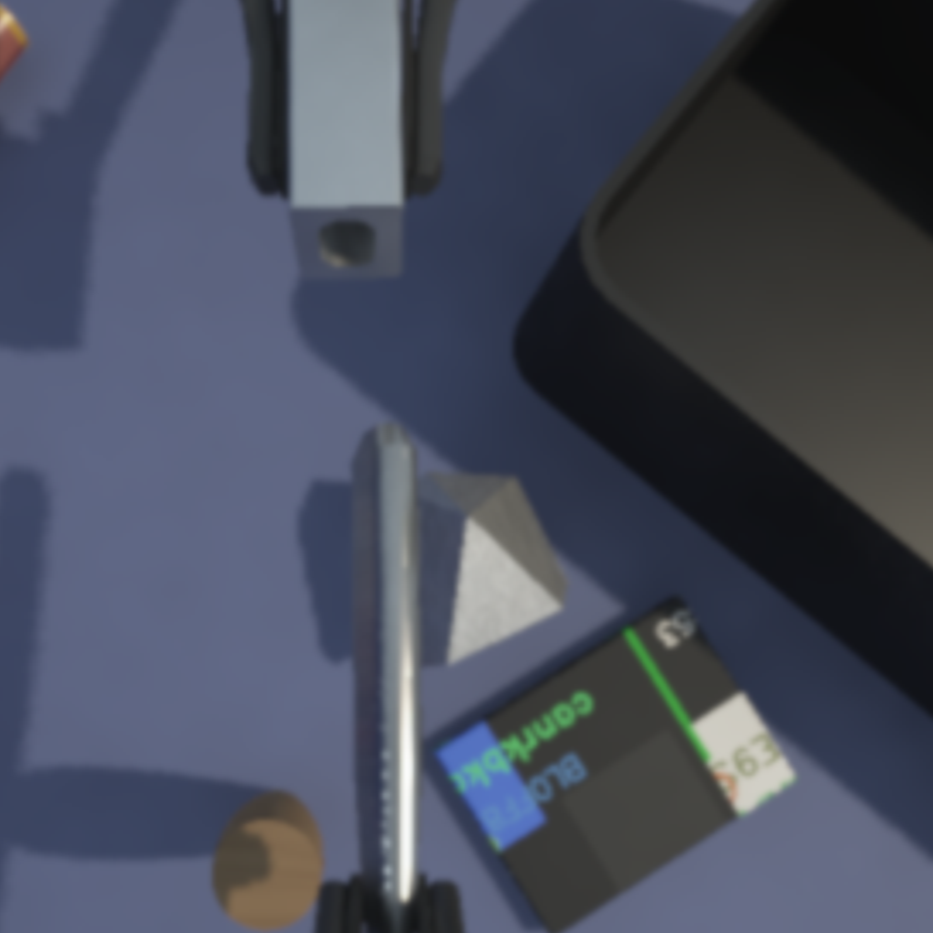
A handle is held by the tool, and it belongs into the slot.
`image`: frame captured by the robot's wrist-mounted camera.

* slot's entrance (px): (347, 244)
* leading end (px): (382, 430)
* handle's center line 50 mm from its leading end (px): (387, 778)
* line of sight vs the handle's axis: 72°
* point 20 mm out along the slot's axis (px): (348, 376)
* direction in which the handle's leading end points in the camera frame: [-0.01, -0.99, 0.13]
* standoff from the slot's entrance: 27 mm
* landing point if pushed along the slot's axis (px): (380, 254)

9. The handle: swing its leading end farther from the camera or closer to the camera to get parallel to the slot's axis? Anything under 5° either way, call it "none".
none

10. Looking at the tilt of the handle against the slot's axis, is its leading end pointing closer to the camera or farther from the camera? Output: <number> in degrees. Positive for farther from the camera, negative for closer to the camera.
0

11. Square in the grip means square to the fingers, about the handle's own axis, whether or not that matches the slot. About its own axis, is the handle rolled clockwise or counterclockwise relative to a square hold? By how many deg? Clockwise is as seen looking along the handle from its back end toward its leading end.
clockwise, 28°

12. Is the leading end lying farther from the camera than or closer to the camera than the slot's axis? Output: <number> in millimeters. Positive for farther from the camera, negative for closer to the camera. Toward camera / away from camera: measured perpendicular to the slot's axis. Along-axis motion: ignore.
+3

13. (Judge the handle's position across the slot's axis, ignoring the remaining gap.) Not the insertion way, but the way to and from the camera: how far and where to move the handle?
3 mm closer to the camera

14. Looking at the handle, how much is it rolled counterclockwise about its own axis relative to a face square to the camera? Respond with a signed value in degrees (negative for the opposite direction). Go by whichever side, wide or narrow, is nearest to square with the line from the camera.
-28

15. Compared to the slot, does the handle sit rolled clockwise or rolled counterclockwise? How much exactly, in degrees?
clockwise, 28°
